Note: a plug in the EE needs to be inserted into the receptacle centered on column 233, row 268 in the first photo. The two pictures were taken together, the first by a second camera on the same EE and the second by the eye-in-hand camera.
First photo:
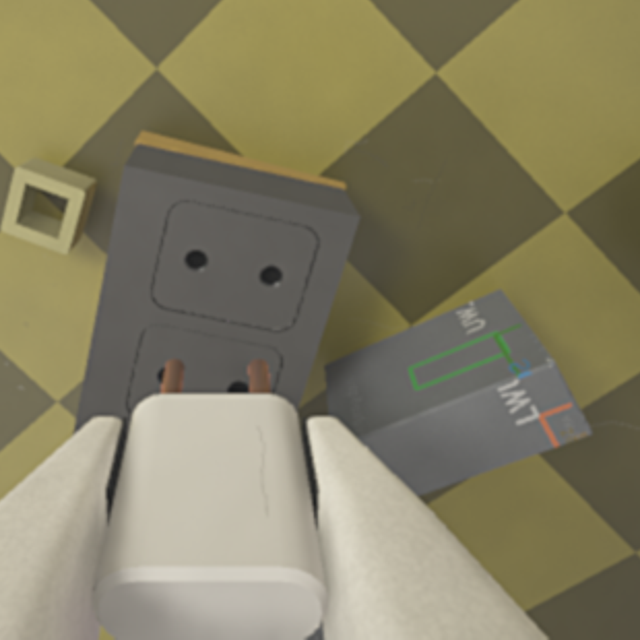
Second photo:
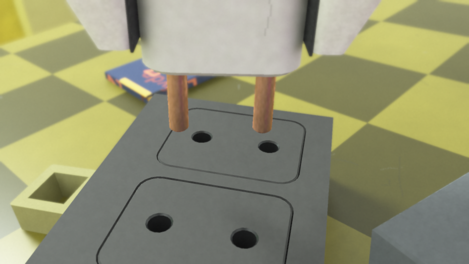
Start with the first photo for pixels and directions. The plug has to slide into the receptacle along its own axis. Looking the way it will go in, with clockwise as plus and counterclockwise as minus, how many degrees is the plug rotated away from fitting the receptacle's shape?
-13°
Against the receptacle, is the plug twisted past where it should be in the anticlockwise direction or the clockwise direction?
anticlockwise
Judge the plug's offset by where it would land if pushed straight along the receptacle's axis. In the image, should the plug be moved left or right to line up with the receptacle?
Right
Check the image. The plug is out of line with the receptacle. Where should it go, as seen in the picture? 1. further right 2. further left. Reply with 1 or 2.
1
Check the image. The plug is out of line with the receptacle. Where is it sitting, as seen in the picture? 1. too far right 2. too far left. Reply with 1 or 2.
2
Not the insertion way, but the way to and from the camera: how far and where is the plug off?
16.4 mm too far from the camera
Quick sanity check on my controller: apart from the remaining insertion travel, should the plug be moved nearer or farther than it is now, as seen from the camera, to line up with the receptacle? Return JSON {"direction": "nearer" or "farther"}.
{"direction": "nearer"}
